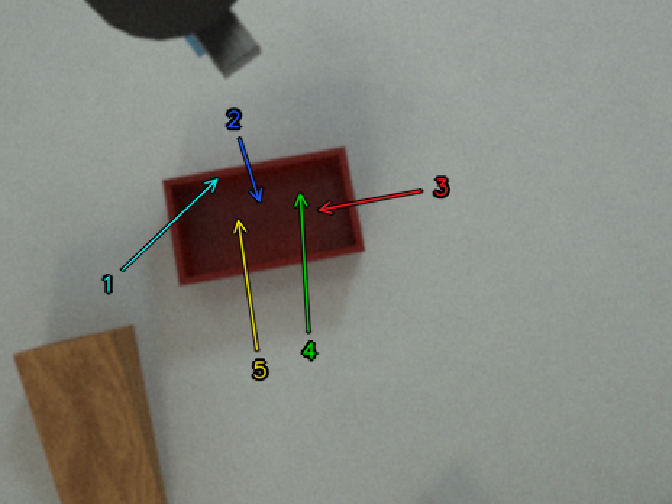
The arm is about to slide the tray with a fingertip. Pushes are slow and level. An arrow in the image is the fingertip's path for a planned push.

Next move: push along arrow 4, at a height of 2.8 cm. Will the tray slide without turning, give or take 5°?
No
